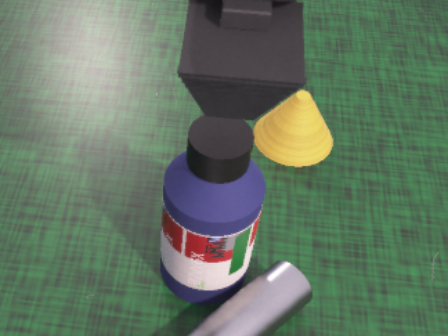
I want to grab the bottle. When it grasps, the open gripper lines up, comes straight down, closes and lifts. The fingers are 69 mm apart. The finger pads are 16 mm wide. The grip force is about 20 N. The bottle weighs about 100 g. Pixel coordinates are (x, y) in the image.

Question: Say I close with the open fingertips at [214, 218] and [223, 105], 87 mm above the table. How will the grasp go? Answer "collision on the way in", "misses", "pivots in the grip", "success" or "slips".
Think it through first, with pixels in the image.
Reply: Way in: clear.
The fingers overlap it by 15 mm from their tips.
Width at the pads: 27 mm
Once gripped, the pads press on it head-on.
Weight: about 100 g
Center of mass: [209, 218], 1 mm horizontally from the middle of where it's gripped
The pads can hold that.
Answer: success
